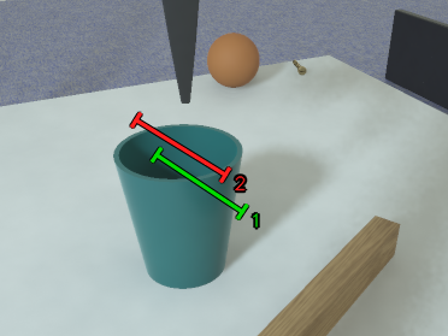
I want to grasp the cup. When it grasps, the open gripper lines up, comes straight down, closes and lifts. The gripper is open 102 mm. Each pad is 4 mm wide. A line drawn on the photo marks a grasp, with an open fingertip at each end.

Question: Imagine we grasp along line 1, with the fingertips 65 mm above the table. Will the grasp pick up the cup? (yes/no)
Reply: yes
